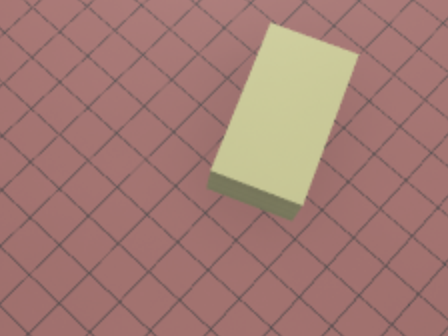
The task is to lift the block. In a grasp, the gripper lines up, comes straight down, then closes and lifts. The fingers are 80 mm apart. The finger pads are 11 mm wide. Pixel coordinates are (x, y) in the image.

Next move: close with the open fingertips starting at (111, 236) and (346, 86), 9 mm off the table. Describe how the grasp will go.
A finger hits the block on the way in.
